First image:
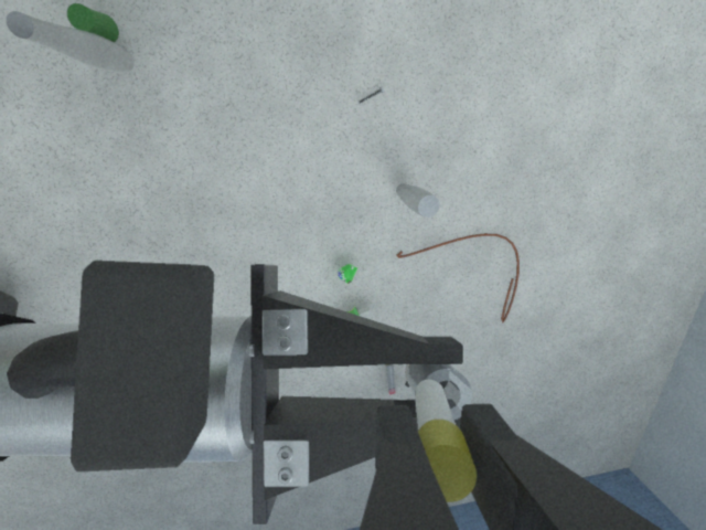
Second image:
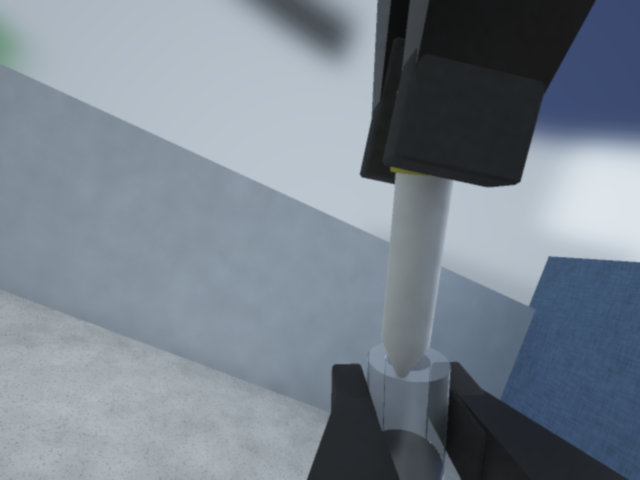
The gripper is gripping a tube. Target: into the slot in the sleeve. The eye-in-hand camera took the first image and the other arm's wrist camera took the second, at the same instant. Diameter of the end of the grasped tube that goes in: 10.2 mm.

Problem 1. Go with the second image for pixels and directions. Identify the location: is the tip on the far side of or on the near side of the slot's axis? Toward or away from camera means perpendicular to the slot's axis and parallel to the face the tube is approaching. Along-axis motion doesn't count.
near side
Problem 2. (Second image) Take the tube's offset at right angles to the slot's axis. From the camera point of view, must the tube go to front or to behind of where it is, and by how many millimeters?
To behind, 8 mm
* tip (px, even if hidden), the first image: [427, 385]
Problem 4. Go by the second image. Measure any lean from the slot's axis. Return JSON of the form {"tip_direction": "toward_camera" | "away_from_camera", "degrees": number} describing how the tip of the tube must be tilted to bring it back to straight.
{"tip_direction": "toward_camera", "degrees": 10}
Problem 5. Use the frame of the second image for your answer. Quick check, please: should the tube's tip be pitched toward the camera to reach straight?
Yes
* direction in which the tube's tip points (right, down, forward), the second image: [-0.02, 0.95, 0.31]
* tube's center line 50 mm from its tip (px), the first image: [442, 453]
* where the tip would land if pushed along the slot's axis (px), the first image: [427, 385]
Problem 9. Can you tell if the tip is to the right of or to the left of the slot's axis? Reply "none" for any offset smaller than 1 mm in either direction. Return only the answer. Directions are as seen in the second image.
left
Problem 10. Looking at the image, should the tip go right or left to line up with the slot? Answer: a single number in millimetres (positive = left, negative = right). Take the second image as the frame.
-1
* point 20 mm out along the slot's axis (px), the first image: [465, 416]
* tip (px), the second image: [401, 374]
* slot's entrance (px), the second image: [407, 359]
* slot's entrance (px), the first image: [446, 395]
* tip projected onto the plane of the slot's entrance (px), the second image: [401, 375]
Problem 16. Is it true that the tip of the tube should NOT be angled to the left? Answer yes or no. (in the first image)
no
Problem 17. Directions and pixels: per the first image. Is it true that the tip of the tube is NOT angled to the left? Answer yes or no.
yes
